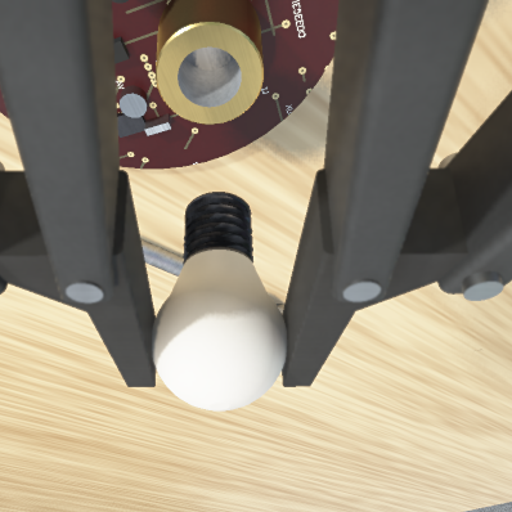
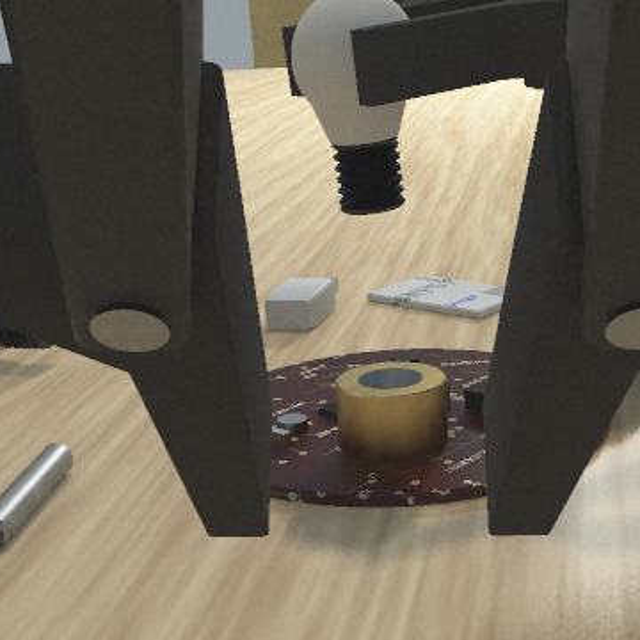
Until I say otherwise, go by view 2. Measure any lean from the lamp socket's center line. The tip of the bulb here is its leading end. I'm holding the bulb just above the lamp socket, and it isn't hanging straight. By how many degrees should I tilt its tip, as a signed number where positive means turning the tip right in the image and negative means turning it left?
-3.7°
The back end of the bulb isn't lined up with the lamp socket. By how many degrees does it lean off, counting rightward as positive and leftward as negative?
-3.7°
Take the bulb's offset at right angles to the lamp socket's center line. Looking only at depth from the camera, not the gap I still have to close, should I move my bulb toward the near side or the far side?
Toward the far side.
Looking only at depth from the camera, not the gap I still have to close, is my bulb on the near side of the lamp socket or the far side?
It's on the near side.
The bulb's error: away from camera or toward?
Toward the camera.
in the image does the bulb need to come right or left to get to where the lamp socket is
right
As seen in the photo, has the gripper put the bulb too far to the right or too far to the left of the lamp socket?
It has put it too far to the left.
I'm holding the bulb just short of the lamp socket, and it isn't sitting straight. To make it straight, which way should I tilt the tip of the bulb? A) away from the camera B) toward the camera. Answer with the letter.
B
